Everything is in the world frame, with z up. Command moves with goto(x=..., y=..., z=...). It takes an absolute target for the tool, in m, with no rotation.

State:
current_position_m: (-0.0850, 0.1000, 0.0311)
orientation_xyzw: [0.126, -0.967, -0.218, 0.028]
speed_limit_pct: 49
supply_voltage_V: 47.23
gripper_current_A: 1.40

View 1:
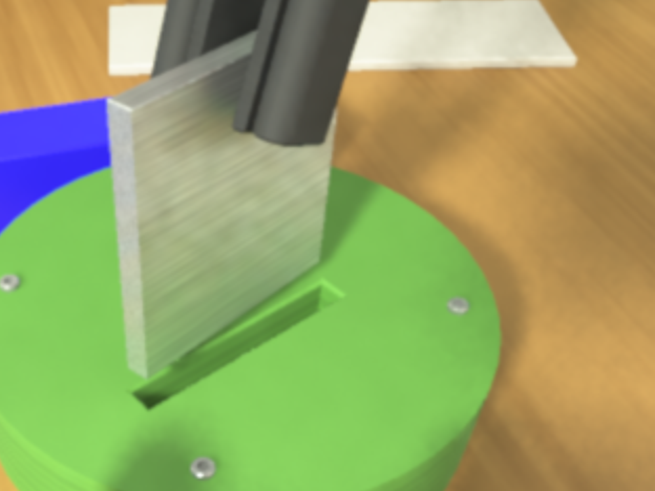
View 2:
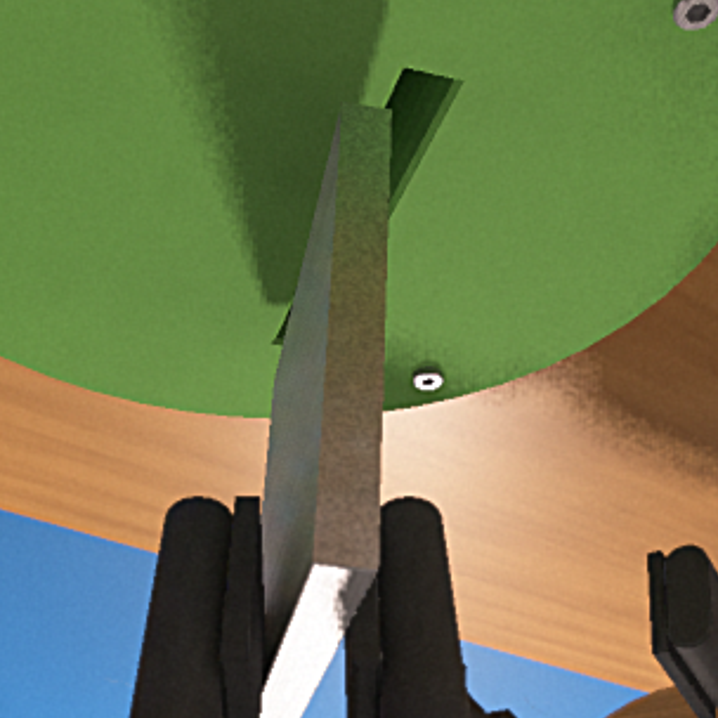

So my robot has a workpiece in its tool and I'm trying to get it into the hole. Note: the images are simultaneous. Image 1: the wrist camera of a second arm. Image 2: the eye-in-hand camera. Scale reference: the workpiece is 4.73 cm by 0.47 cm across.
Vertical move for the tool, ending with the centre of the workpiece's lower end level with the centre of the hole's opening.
goto(x=-0.0850, y=0.1000, z=0.0261)
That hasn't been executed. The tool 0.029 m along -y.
goto(x=-0.0850, y=0.0710, z=0.0311)
